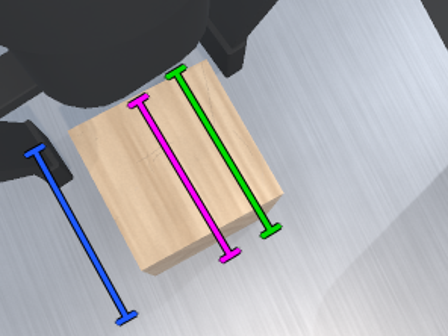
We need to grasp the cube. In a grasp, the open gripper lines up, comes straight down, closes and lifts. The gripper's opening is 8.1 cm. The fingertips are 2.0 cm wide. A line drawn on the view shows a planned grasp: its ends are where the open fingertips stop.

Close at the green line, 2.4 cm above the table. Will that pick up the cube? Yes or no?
Yes
